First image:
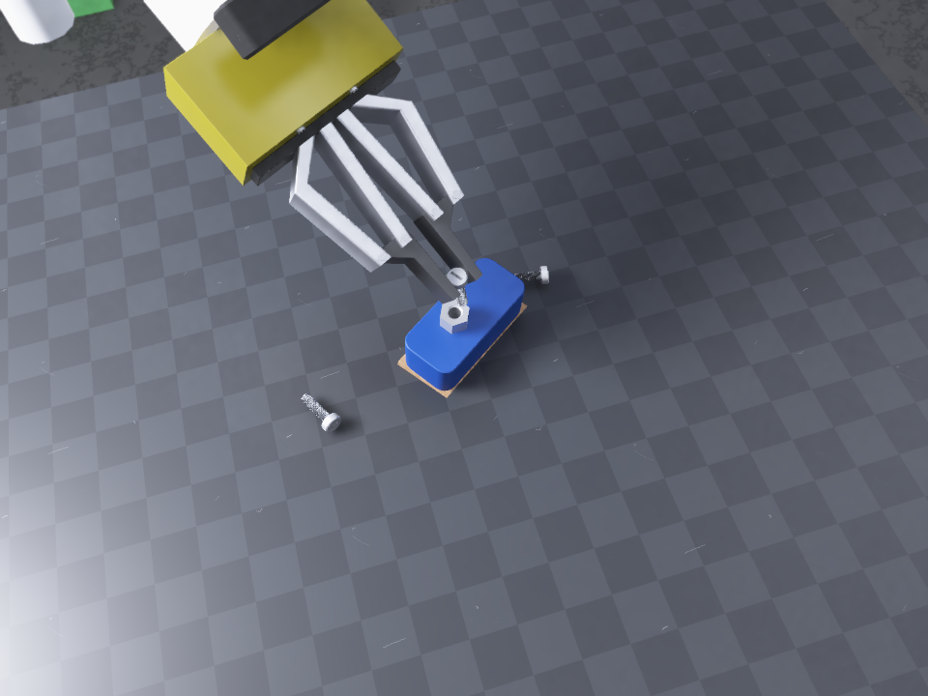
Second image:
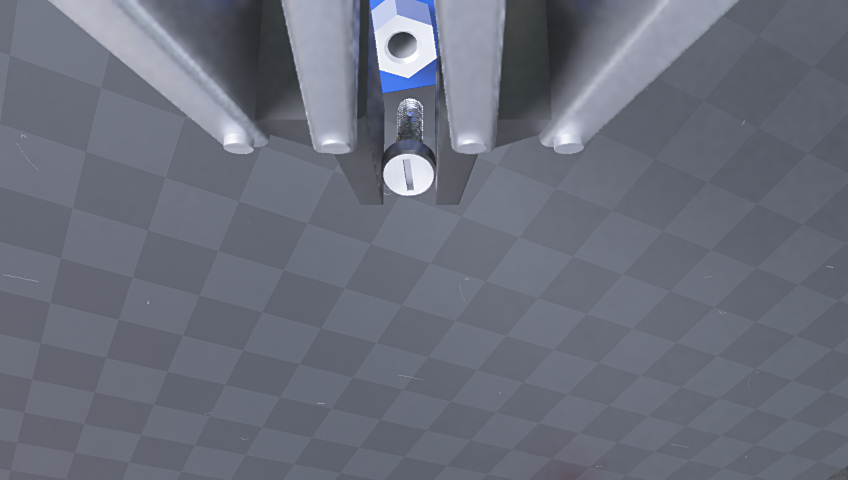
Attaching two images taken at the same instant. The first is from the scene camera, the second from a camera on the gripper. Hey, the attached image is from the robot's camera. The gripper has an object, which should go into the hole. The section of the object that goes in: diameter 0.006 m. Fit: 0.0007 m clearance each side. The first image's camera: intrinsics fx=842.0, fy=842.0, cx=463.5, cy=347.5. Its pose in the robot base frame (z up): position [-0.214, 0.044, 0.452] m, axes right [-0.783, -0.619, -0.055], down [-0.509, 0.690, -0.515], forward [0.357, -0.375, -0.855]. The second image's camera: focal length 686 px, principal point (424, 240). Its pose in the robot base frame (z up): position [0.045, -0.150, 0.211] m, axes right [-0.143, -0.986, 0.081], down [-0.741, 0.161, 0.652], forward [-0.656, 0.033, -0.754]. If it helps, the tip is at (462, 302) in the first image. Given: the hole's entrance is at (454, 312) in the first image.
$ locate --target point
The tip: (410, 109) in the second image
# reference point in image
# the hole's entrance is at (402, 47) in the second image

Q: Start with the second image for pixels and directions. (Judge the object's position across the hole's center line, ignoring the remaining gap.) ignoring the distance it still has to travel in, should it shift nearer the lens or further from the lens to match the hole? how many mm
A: nearer the lens, 5.0 mm

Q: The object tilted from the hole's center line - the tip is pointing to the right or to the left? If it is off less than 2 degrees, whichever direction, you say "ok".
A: right

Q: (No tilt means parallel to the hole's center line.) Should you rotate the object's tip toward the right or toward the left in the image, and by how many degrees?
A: Toward the left, 5°

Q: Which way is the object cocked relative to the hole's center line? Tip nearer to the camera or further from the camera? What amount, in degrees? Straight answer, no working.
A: further, 8 degrees

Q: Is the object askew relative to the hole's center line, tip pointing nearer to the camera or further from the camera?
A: further
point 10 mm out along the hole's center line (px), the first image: (455, 303)
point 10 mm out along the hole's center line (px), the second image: (406, 71)
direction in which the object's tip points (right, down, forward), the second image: [0.00, -0.65, 0.76]
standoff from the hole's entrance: 17.8 mm
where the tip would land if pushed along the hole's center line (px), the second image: (404, 65)
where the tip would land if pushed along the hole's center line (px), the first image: (461, 317)
